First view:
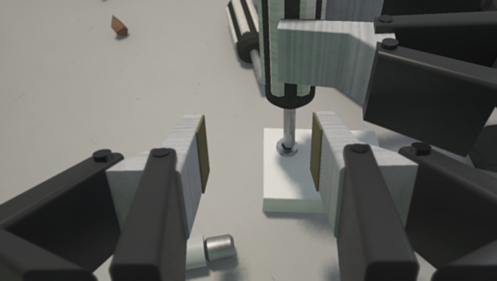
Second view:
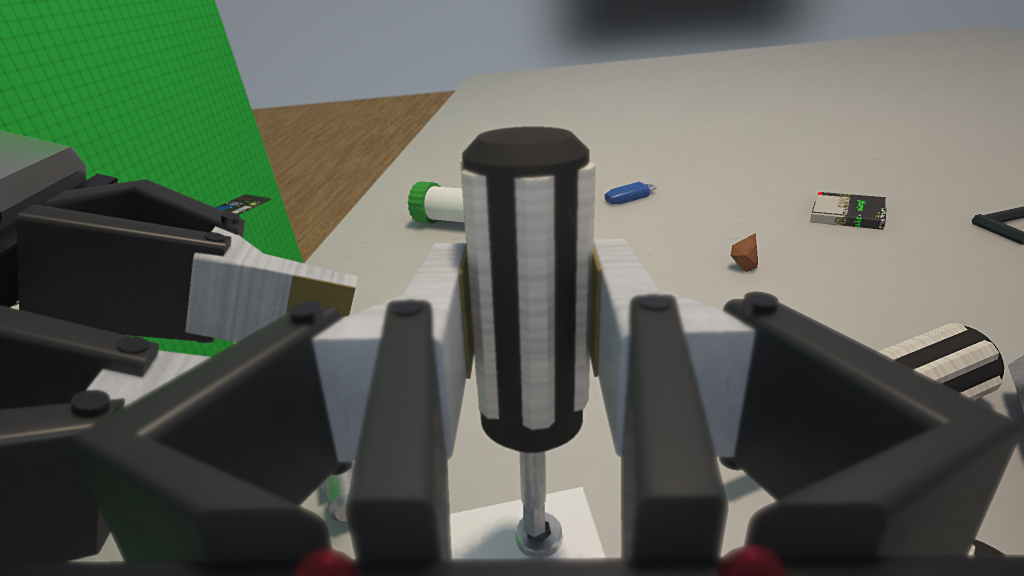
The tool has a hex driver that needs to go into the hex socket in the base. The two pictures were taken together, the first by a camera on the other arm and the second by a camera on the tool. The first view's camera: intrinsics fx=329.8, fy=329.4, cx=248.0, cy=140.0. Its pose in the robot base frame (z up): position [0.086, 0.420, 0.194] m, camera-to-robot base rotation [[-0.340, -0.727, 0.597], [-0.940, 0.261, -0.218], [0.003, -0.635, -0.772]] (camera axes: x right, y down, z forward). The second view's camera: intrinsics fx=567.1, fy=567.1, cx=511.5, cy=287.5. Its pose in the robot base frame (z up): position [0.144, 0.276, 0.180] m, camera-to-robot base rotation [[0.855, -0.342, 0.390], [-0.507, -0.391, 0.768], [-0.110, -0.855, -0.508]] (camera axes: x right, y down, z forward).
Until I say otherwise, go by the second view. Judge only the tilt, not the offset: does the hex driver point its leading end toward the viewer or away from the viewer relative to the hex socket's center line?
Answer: toward

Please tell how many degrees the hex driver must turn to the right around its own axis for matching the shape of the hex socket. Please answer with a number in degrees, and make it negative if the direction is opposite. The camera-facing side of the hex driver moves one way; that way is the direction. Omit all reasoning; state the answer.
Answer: 10

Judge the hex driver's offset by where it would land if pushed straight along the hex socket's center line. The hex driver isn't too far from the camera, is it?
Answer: No, it isn't.

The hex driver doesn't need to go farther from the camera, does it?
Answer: Yes, it does.

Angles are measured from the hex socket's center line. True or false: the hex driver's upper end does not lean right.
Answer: false
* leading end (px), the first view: (289, 144)
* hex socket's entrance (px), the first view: (287, 145)
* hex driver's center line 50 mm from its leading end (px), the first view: (290, 65)
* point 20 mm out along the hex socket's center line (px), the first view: (291, 120)
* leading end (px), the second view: (534, 527)
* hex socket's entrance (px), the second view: (538, 530)
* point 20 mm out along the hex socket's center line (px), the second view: (531, 477)
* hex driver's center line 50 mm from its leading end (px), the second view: (530, 362)
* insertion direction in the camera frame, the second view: [0.11, 0.85, 0.51]
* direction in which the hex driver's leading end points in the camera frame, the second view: [0.03, 0.90, 0.43]
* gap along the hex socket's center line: 2 mm
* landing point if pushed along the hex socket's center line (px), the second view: (535, 533)
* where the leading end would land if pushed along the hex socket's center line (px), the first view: (288, 146)

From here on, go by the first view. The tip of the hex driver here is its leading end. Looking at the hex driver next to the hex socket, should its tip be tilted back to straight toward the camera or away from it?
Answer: Its tip should be tilted back away from the camera.

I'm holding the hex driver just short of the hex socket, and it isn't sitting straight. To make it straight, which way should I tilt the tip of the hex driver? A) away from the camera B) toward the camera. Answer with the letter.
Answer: A

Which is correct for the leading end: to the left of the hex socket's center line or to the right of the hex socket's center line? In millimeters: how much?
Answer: right, 1 mm
